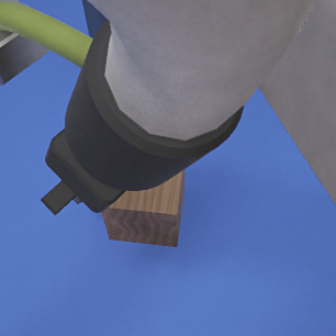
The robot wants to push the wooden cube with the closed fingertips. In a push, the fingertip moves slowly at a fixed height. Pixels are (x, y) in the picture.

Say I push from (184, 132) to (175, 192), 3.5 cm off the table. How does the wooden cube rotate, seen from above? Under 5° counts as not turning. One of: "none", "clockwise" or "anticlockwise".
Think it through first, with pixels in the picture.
In the picture, it goes mostly down.
The center of mass is at (146, 196).
The push's line passes right of the center of mass.
Pushing down, right of the center of mass, turns it clockwise.
Answer: clockwise
